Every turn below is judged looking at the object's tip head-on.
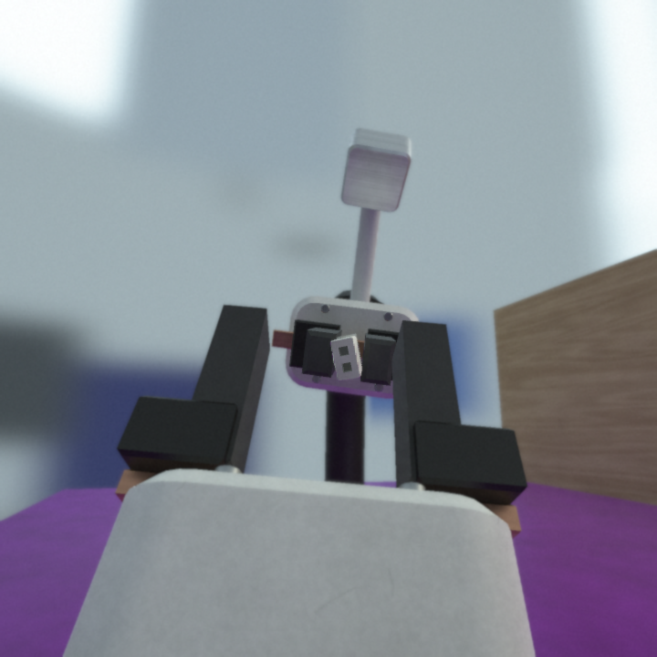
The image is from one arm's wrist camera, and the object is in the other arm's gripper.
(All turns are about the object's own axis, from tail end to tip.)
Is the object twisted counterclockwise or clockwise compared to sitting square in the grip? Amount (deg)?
counterclockwise, 18.4 degrees
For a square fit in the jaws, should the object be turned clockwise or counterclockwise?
clockwise
